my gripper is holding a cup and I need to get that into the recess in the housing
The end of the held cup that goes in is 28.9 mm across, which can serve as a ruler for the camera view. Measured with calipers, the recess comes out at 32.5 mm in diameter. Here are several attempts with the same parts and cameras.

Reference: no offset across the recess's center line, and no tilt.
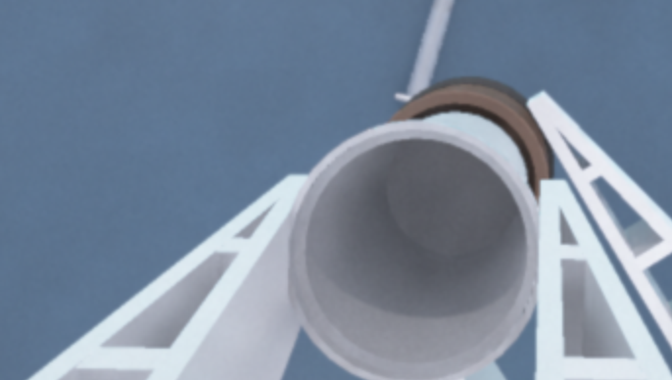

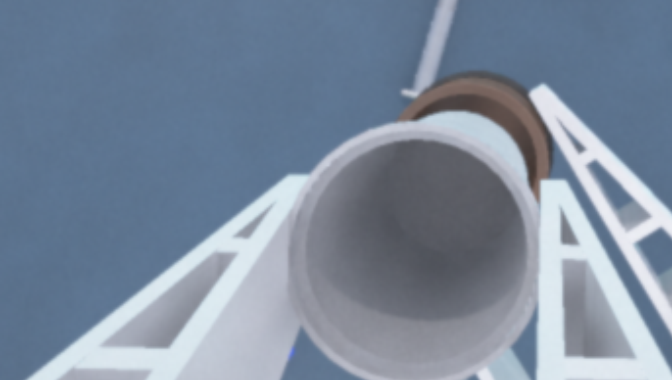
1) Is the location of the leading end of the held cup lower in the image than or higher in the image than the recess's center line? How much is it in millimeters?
0 mm

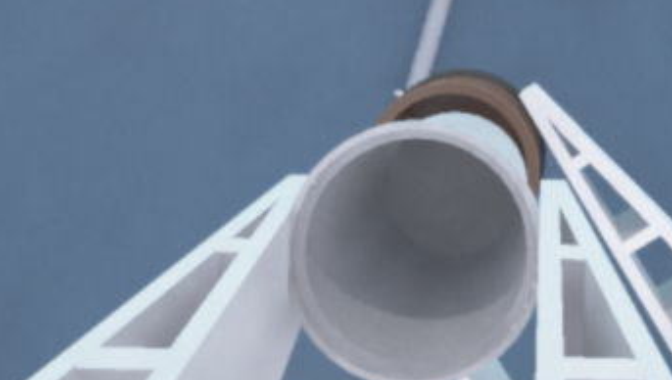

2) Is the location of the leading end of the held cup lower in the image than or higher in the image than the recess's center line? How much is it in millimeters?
2 mm lower

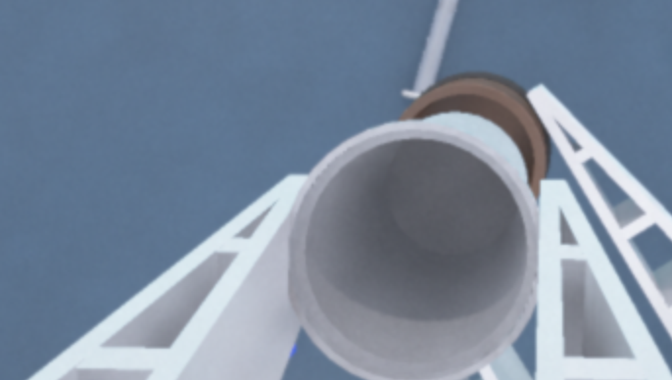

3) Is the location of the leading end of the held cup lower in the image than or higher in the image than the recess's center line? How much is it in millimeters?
0 mm

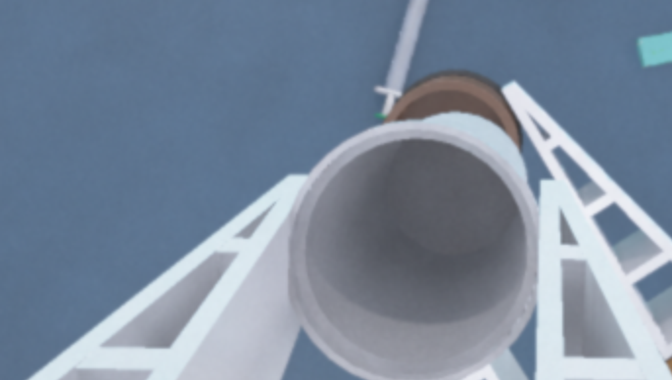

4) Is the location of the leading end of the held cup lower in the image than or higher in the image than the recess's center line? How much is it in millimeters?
1 mm higher

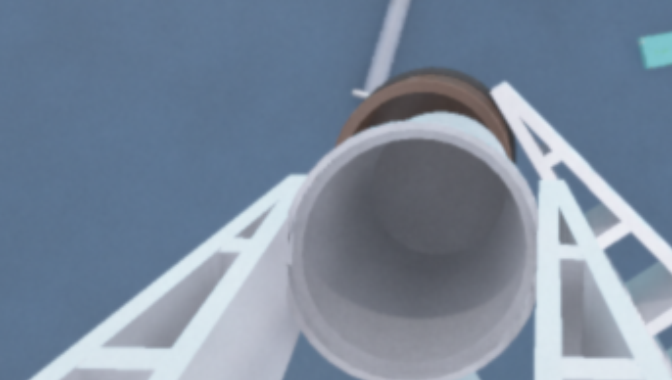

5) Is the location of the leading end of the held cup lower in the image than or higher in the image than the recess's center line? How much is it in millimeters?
2 mm lower

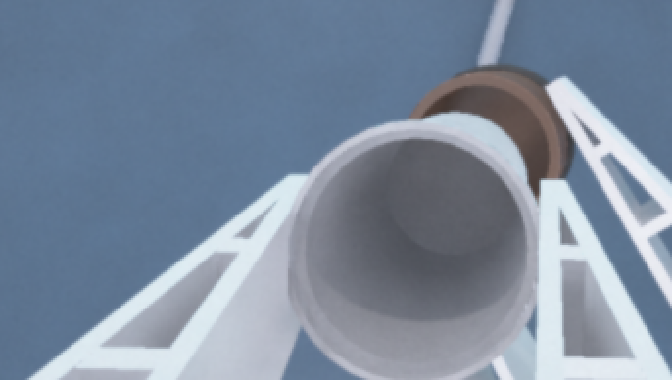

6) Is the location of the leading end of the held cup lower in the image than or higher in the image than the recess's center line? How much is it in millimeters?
2 mm lower

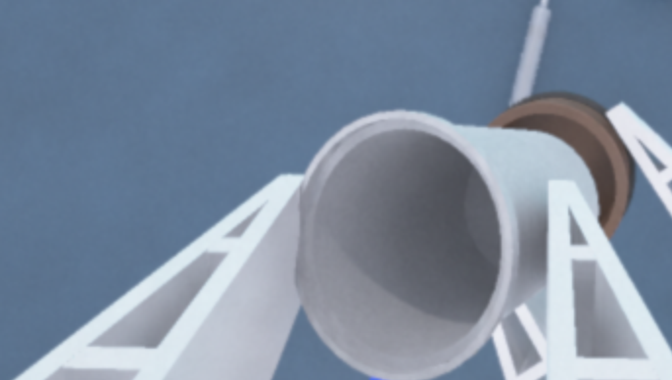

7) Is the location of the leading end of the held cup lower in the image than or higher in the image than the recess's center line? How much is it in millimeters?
0 mm
